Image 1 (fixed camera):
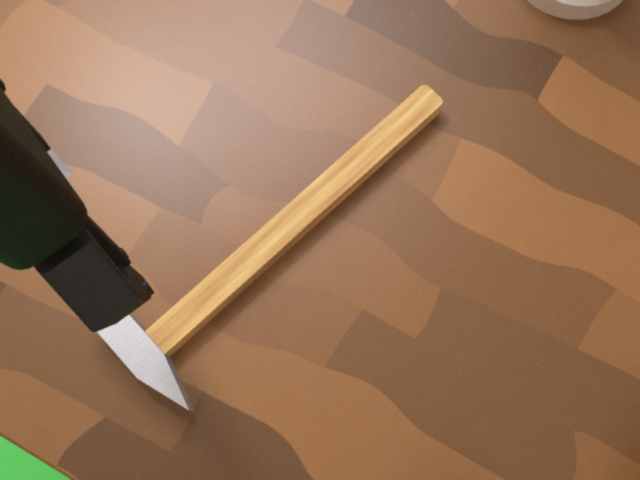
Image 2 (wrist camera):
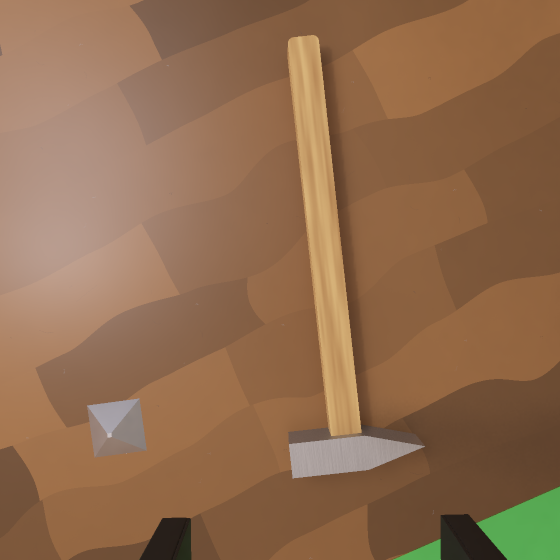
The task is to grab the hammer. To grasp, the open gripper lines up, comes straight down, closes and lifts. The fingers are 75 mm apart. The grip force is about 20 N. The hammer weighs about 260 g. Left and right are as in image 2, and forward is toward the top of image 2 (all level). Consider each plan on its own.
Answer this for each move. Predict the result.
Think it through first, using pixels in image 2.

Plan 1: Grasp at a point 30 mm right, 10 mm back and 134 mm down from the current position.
Open fingertips: (286, 424) and (411, 422)
Their height above the table: 24 mm
Way in: clear.
Between the pads: nothing. They close 8 mm short of it.
Answer: The fingers miss it, and close on air.

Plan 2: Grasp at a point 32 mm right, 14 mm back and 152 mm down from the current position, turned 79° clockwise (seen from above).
Open fingertips: (335, 361) and (359, 476)
Their height above the table: 6 mm
Way in: a finger hits the hammer at (347, 361).
Answer: A finger hits the hammer on the way in.

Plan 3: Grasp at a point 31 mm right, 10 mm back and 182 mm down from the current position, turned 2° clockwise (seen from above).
Open fingertips: (286, 398) and (393, 400)
Their height above the table: -24 mm
Way in: a finger hits the table at (403, 400).
Answer: A finger hits the table on the way in.

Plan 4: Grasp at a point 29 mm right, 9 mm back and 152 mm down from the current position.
Open fingertips: (282, 413) and (400, 411)
Their height above the table: 6 mm
Way in: clear.
The fingers overlap it by 10 mm from their tips.
Width at the pads: 19 mm
Once gripped, the pads press on it head-on.
Weight: about 260 g
Center of mass: (339, 413), 2 mm horizontally from the middle of where it's gripped
The pads can hold that.
Answer: It's held firmly, and lifts cleanly.

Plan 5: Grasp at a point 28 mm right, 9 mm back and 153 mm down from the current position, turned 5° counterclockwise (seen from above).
Open fingertips: (282, 418) and (399, 405)
Their height above the table: 5 mm
Way in: clear.
The fingers overlap it by 11 mm from their tips.
Width at the pads: 18 mm
Once gripped, the pads press on it head-on.
Weight: about 260 g
Center of mass: (339, 413), 2 mm horizontally from the middle of where it's gripped
The pads can hold that.
Answer: It's held firmly, and lifts cleanly.

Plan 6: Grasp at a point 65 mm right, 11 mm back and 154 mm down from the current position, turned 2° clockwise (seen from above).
Open fingertips: (339, 413) and (456, 415)
Their height above the table: 4 mm
Way in: a finger hits the hammer at (340, 408).
Answer: A finger hits the hammer on the way in.
